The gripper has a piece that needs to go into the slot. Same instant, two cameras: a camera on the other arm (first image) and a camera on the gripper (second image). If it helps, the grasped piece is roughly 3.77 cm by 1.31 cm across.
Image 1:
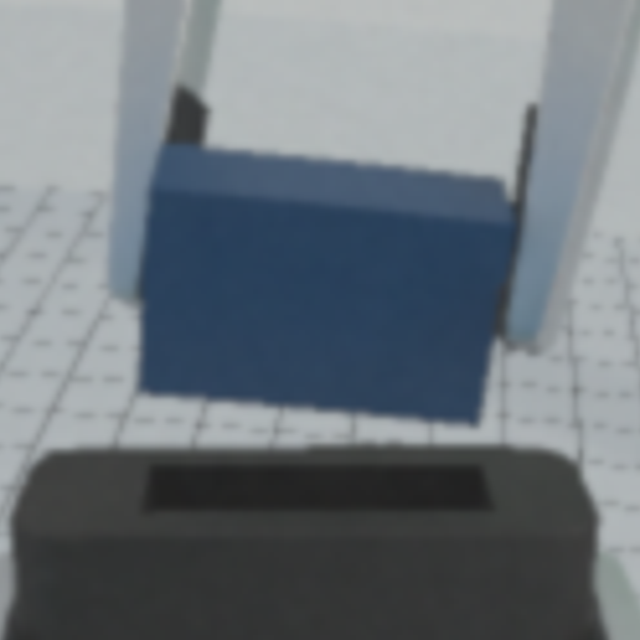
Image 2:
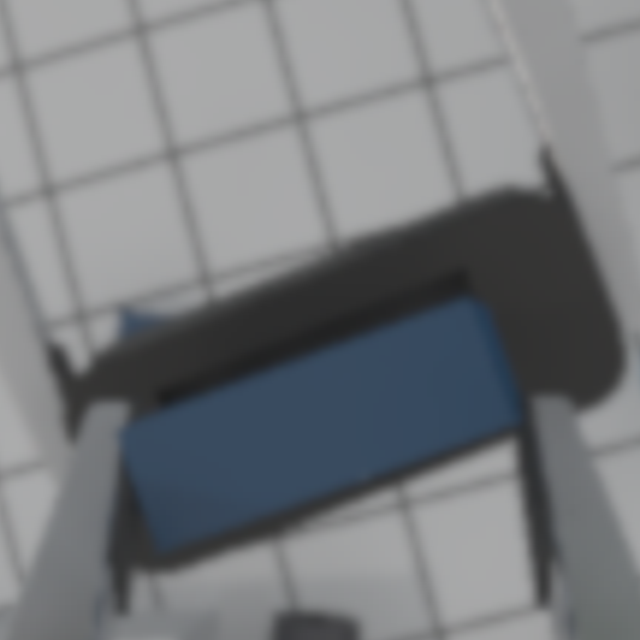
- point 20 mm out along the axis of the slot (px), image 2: [332, 413]
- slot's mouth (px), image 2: [331, 385]
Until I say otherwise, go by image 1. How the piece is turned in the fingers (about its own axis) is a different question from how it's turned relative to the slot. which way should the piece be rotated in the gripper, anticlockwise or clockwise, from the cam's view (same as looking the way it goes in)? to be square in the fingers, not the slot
clockwise
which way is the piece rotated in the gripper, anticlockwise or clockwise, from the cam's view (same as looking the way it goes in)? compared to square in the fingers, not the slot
anticlockwise
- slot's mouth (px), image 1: [316, 487]
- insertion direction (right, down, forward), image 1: [0.00, 0.90, 0.43]
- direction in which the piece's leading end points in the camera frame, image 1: [-0.10, 0.80, 0.60]
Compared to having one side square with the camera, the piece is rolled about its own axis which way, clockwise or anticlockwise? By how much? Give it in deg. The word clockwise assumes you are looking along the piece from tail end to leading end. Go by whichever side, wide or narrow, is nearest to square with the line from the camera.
anticlockwise, 2 degrees
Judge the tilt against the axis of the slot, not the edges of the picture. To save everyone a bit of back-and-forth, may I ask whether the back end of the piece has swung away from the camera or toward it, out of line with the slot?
Toward
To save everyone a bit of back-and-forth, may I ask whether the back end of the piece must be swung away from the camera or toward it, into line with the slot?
Away
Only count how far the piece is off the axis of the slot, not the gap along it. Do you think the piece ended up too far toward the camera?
No
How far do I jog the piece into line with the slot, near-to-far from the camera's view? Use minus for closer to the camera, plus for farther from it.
-2.9 mm
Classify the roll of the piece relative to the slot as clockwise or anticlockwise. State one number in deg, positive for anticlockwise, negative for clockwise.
-1
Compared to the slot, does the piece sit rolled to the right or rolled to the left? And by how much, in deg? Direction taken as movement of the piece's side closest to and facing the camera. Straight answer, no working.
left, 1 degree
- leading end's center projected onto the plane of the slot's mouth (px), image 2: [346, 406]
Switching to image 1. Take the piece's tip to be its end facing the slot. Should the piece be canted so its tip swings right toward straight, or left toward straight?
Right
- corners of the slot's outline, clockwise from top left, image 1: [150, 465], [481, 464], [495, 510], [139, 512]
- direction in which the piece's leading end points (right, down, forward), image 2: [0.14, -0.03, 0.99]
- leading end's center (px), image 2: [347, 422]
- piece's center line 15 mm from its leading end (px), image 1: [323, 261]
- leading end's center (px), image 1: [309, 382]
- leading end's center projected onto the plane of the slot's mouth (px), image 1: [309, 477]
